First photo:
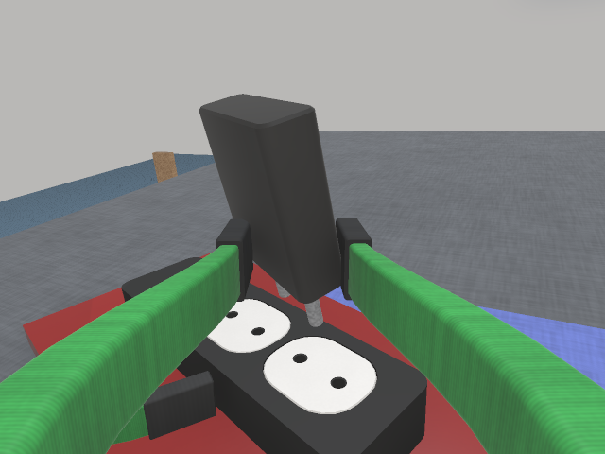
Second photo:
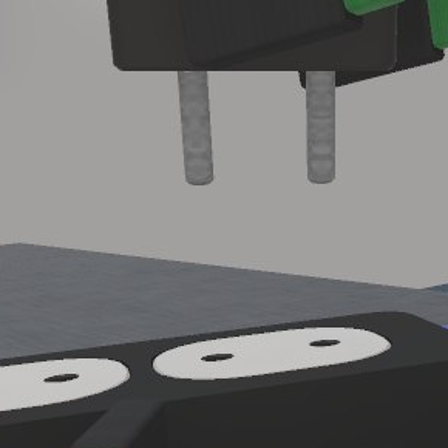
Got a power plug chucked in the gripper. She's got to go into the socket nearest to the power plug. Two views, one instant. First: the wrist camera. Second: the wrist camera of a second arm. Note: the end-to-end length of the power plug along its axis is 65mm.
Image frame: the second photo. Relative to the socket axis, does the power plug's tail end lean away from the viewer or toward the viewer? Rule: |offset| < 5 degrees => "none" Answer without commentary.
Toward
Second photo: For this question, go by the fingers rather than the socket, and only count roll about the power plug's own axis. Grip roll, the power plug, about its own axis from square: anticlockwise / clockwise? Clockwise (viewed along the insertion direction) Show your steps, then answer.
Across its leading end, its midline runs from (186, 183) to (334, 181)
Square in the fingers, that would run from (199, 175) to (326, 189)
So it's rolled about 31° anticlockwise
=> Anticlockwise
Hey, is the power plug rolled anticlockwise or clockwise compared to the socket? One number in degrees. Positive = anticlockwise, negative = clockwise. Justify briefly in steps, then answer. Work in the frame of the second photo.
Across its leading end, its midline runs from (186, 183) to (334, 181)
Matched to the socket, that would run from (187, 186) to (331, 177)
So it's rolled about 12° clockwise
=> -12
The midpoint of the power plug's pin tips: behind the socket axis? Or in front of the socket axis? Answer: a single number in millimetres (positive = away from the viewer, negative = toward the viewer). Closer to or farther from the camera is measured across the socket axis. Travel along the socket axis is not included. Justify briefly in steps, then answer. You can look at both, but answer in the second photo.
The second photo: leading end at (260, 182), socket at (271, 350)
The first photo: leading end at (300, 307), socket at (318, 369)
Let g be the gap along the axis, d the offset away from the second photo's camera, and s the offset to the right in the second photo
s ≈ 0.8 mm
In the second photo it looks 26.4 mm out along the axis: 0.98 g + 0.21 d = 26.4
In the first photo it looks -4.6 mm across the axis (right is positive): 0.85 d + 0.52 s = -4.6
Solving: g = 28.2 mm, d = -5.9 mm
=> -5.9
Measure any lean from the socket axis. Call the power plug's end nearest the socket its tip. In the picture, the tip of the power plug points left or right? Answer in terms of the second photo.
left
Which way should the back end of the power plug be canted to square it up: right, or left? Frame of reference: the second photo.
It should be canted left.
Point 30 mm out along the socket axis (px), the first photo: (313, 296)
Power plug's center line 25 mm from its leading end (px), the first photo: (283, 242)
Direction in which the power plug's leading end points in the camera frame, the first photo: [0.19, 0.85, 0.48]
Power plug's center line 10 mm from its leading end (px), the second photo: (258, 115)
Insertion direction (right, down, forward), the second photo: [0.07, 0.96, 0.29]
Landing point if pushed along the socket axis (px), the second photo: (277, 357)
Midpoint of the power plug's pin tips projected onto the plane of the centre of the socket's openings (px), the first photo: (305, 378)
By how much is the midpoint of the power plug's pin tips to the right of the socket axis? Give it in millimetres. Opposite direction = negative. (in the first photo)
-4.6
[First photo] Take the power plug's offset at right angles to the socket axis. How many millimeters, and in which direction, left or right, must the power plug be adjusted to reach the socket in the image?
4.6 mm, right
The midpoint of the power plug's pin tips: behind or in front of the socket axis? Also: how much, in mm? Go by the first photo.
3.7 mm in front
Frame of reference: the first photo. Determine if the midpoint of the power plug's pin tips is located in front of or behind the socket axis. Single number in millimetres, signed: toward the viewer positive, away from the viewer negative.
3.7
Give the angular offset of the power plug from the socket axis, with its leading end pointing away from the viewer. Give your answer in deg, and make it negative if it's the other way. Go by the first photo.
8
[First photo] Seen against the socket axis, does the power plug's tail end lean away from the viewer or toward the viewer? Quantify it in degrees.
8 degrees toward
